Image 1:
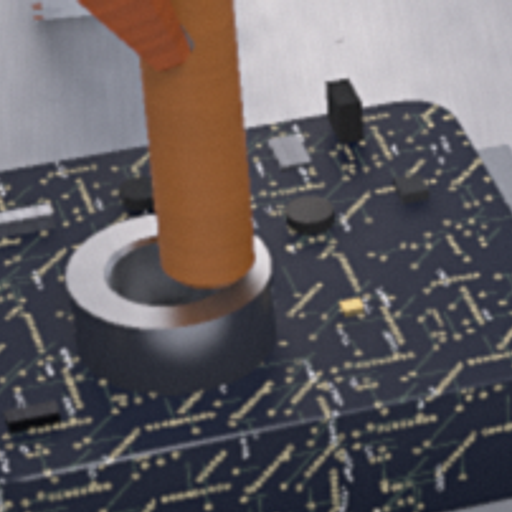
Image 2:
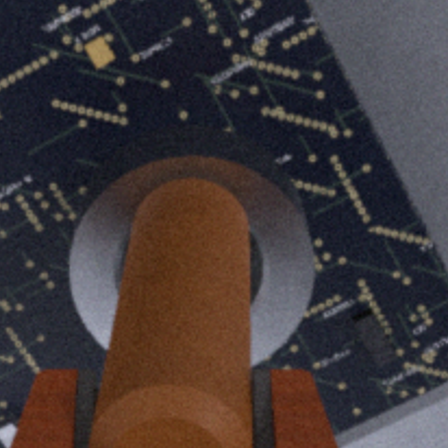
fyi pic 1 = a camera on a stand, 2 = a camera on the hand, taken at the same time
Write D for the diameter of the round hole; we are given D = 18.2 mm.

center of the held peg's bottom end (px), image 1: [209, 271]
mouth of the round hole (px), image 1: [168, 269]
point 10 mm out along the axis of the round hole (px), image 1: [162, 214]
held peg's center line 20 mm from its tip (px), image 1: [198, 156]
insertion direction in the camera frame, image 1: [-0.03, 0.73, 0.69]
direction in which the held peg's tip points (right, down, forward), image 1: [-0.04, 0.76, 0.65]
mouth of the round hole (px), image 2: [191, 273]
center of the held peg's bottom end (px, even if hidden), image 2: [191, 227]
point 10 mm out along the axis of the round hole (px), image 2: [193, 308]
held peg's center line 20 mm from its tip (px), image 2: [184, 297]
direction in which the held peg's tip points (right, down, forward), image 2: [0.05, -0.43, 0.90]
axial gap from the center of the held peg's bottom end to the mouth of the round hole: 0.4 mm
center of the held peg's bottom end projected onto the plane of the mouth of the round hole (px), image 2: [191, 226]
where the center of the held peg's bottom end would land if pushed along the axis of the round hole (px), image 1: [209, 273]
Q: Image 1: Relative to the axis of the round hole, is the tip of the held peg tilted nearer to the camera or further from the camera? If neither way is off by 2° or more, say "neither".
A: nearer
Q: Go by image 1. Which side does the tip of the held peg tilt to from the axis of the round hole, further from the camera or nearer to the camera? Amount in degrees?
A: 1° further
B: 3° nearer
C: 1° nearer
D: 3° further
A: B
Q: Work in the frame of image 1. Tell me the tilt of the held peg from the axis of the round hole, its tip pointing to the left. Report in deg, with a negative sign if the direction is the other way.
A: +1
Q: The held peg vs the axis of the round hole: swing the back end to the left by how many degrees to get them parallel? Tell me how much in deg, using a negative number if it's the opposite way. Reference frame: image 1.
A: +1
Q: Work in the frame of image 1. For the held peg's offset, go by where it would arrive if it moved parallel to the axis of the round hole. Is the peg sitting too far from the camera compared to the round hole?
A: No
